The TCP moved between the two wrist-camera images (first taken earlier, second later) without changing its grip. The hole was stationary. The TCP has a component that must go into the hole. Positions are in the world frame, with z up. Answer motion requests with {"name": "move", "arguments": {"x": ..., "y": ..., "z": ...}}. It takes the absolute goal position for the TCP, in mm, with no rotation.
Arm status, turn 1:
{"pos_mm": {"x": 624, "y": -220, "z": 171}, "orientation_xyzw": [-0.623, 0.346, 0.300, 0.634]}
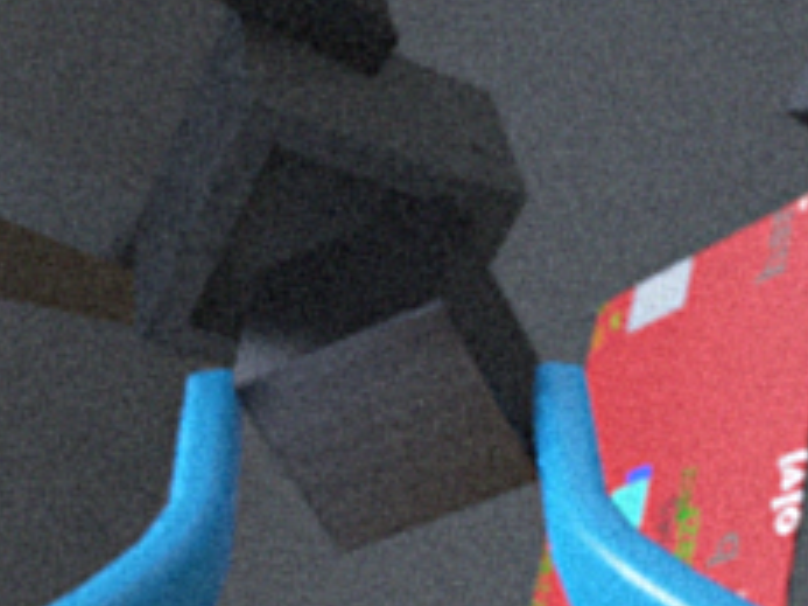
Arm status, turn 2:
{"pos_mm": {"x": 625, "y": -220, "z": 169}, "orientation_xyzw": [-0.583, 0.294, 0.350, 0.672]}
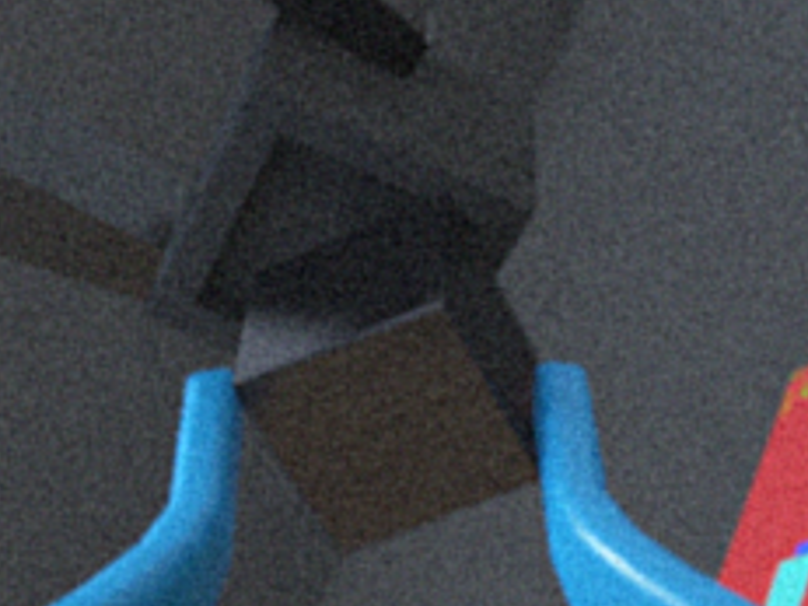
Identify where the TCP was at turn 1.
{"x": 624, "y": -220, "z": 171}
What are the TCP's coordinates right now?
{"x": 625, "y": -220, "z": 169}
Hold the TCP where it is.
{"name": "move", "arguments": {"x": 625, "y": -220, "z": 169}}
